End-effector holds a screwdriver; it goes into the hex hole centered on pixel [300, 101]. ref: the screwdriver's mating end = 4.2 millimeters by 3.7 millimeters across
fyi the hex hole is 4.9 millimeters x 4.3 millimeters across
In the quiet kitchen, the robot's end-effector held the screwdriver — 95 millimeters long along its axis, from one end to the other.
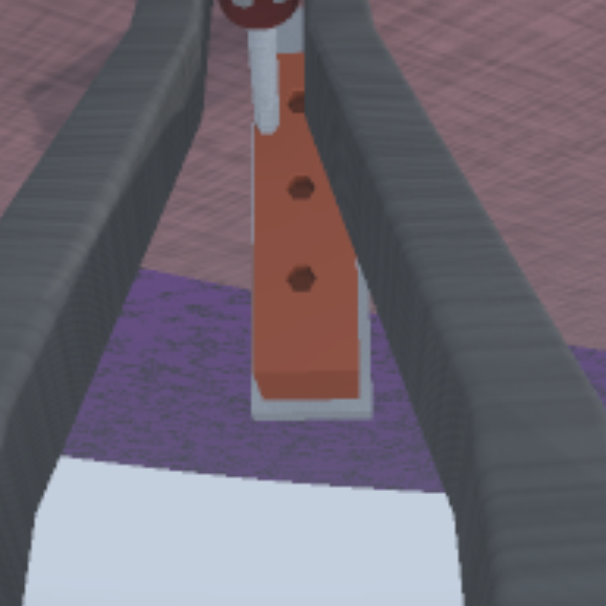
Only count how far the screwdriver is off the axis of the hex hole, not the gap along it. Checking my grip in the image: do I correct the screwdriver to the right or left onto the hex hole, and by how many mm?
Right, 6.1 mm
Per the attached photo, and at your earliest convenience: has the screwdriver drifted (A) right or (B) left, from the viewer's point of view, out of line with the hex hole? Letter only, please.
B
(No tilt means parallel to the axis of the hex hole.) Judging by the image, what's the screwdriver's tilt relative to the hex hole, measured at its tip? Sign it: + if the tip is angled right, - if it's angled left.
-2°
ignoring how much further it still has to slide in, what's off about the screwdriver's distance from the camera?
it's too close
